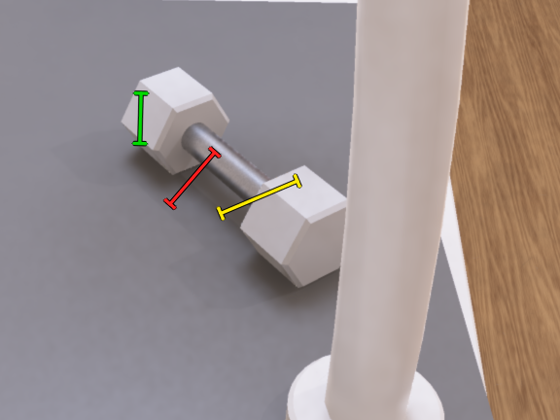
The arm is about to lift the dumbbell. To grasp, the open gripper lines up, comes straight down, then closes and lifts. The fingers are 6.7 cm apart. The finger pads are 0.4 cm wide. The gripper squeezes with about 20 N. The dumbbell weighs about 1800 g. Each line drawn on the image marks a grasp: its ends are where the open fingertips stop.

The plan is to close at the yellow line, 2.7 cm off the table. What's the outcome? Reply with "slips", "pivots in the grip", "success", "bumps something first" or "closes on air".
pivots in the grip
